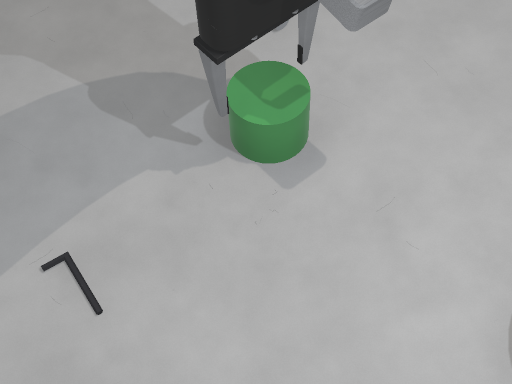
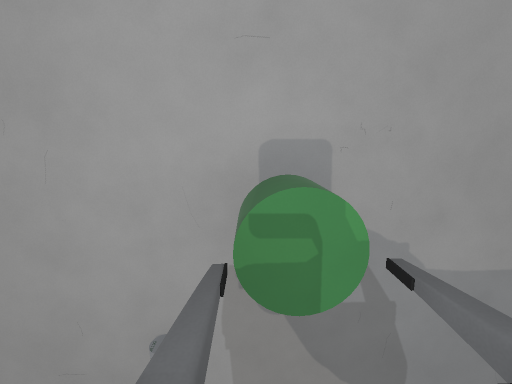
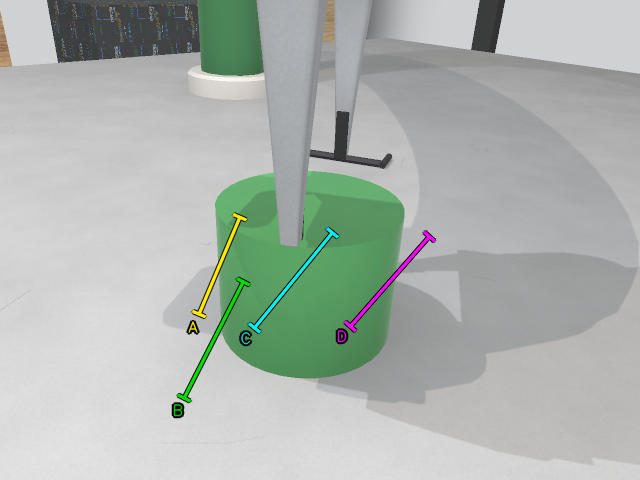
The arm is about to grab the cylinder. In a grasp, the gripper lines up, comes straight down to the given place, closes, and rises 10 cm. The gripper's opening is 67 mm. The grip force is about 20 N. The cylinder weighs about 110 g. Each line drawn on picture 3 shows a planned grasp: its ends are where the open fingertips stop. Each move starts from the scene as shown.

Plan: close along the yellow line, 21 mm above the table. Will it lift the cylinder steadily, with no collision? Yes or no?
No

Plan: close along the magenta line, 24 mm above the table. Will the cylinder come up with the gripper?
No.
